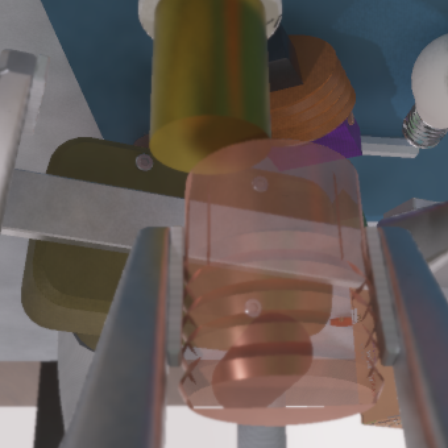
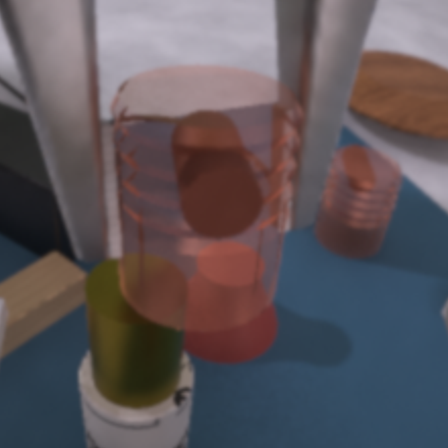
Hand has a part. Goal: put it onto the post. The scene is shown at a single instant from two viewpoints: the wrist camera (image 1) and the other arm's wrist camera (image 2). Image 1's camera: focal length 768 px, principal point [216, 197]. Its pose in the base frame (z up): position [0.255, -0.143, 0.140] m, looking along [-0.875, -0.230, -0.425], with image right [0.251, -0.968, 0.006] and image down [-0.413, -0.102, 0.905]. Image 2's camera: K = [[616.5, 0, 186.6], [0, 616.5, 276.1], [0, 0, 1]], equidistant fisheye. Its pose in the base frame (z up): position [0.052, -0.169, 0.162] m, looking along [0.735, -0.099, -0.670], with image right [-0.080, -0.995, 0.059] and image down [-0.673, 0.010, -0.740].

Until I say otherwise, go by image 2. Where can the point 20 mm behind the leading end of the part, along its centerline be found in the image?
[202, 189]
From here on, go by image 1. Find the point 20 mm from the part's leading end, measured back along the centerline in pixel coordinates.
[276, 291]
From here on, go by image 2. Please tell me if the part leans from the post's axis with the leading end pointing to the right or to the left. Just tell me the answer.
Right
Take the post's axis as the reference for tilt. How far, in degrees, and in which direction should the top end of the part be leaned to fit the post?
1.7° to the right
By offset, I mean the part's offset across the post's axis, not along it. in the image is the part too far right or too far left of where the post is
too far right
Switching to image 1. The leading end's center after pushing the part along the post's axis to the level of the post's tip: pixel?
[270, 163]
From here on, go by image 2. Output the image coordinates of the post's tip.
[136, 286]
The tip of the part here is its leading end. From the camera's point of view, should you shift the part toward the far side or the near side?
The far side
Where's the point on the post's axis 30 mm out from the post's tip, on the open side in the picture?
[137, 158]
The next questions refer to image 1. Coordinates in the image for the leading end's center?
[271, 186]
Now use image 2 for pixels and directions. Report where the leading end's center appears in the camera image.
[198, 279]
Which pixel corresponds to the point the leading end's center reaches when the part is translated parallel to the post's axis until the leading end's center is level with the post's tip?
[196, 296]
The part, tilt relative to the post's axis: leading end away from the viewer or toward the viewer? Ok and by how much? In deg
4.3 degrees toward
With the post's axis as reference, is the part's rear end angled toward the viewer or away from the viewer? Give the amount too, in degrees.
4.3 degrees away
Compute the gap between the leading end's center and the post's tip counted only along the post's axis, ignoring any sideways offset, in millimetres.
4.6
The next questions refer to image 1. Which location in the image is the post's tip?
[210, 147]
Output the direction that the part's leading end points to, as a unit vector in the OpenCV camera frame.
[0.00, -0.87, 0.50]
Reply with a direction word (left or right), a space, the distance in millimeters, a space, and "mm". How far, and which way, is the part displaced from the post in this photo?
right 10.5 mm
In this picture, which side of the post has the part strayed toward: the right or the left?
It has strayed toward the right.
